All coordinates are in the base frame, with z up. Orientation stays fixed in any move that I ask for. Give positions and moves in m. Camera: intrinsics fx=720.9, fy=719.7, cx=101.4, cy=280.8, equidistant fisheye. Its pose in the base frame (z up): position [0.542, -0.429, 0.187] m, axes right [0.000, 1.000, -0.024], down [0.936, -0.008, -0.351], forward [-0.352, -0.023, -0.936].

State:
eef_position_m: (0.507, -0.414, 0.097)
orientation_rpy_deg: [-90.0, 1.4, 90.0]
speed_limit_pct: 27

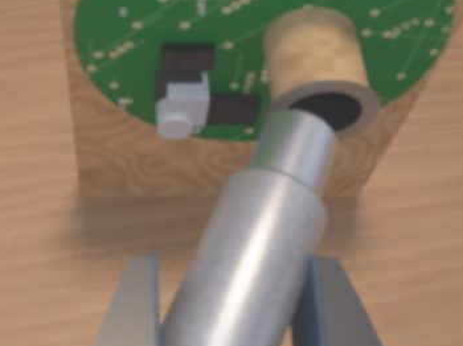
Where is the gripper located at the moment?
(0.507, -0.414, 0.097)
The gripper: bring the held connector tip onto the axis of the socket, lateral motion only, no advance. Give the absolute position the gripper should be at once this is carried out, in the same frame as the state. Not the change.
(0.507, -0.410, 0.097)
